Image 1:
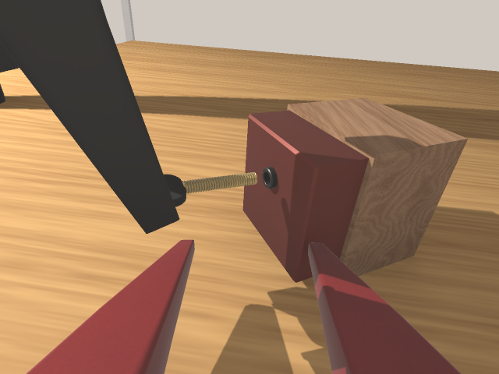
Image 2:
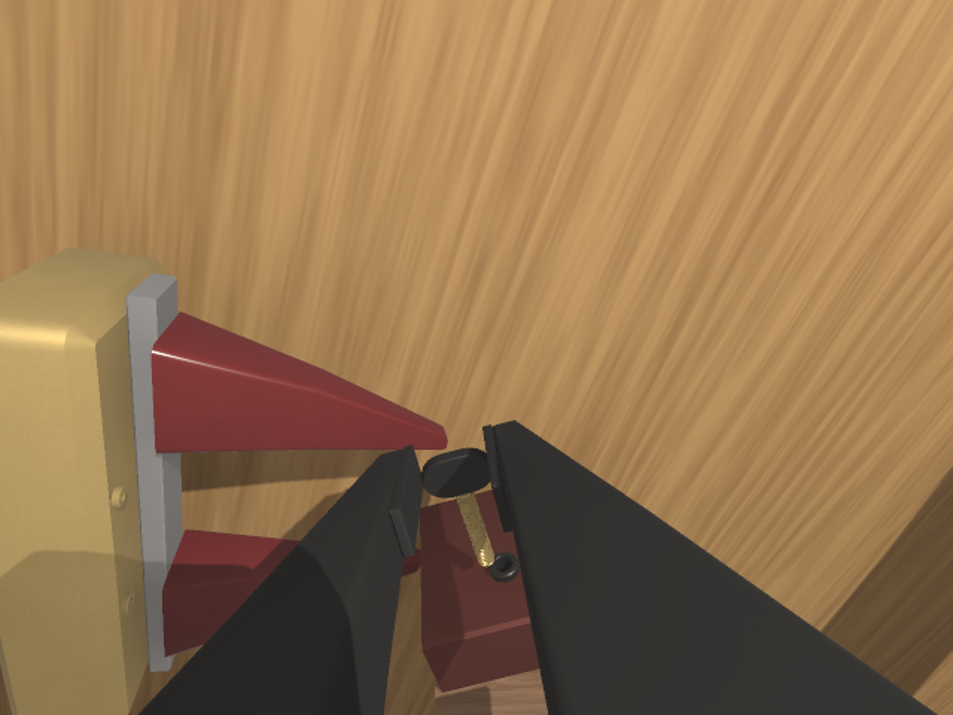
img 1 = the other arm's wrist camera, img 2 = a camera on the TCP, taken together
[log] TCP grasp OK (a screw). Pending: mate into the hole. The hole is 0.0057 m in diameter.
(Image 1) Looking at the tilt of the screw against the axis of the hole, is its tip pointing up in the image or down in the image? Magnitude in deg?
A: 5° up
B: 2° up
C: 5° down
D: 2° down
D

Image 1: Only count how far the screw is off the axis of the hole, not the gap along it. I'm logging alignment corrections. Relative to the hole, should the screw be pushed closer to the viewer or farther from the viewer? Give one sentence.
It should be pushed farther from the viewer.

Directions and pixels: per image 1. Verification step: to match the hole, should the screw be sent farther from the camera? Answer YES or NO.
YES

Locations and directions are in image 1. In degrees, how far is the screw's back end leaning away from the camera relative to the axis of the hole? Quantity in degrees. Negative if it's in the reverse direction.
-1
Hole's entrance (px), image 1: (266, 178)
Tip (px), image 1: (254, 178)
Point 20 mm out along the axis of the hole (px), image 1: (221, 186)
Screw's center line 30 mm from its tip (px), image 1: (178, 188)
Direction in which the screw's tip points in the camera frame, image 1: [0.91, -0.13, 0.40]
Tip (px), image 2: (486, 559)
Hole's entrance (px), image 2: (503, 563)
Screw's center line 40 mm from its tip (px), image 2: (452, 457)
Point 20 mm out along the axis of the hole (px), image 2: (488, 516)
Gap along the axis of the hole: 0.7 cm
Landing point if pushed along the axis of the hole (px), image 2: (492, 576)
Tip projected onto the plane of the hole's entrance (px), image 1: (271, 175)
